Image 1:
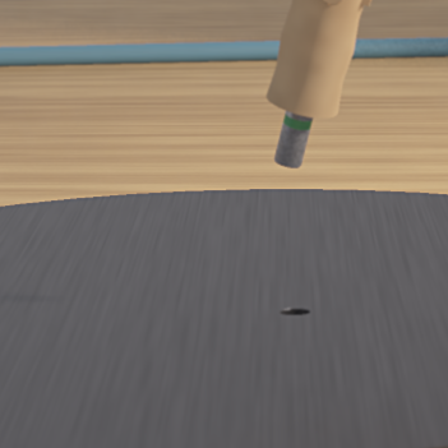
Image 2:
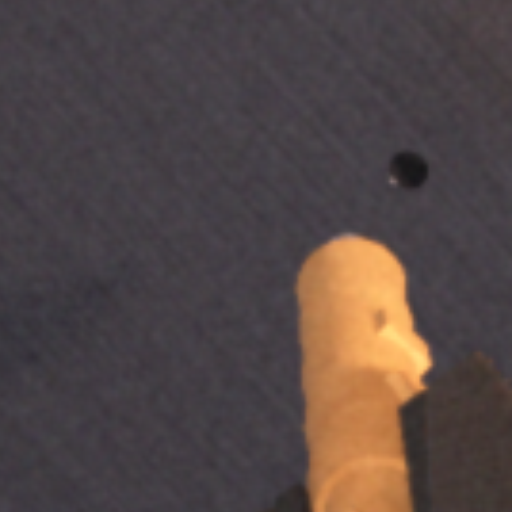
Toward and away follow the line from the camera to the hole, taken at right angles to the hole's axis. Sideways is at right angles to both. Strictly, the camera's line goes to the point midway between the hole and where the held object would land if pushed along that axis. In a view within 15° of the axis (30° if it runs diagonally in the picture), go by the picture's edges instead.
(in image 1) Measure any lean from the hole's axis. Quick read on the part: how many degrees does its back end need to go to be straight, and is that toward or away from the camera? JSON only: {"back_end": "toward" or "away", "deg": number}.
{"back_end": "away", "deg": 10}
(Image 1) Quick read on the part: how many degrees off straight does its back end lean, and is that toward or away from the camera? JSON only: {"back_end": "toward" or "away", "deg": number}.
{"back_end": "toward", "deg": 10}
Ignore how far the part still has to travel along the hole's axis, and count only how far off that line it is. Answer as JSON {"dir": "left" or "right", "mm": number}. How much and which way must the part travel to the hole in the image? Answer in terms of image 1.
{"dir": "right", "mm": 0.6}
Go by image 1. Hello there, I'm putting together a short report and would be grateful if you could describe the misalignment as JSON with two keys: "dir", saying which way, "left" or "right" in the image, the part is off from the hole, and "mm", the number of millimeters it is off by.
{"dir": "left", "mm": 0.6}
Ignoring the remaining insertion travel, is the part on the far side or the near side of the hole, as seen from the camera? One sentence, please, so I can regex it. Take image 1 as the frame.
It is on the far side.
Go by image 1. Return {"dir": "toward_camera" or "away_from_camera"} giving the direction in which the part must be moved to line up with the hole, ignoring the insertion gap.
{"dir": "toward_camera"}
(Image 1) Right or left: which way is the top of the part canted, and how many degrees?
Right, 14 degrees
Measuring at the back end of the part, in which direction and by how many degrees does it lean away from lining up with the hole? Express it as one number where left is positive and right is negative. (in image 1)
-14°
